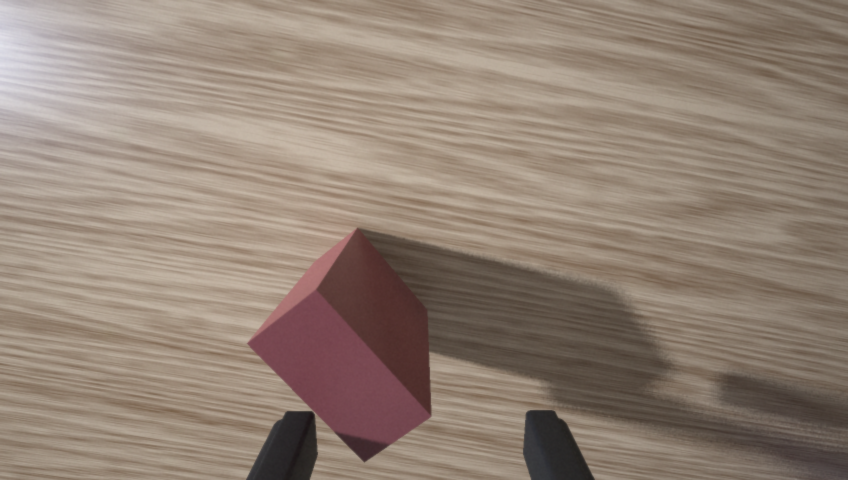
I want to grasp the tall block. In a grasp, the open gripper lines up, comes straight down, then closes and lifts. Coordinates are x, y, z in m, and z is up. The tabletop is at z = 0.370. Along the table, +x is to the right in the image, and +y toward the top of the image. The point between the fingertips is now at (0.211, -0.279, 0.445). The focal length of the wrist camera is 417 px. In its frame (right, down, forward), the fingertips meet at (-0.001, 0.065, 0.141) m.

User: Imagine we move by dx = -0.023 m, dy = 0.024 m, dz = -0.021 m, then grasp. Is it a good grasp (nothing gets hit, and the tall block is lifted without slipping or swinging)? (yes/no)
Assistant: yes

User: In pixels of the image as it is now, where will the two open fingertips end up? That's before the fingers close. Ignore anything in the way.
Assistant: (263, 339) and (451, 338)
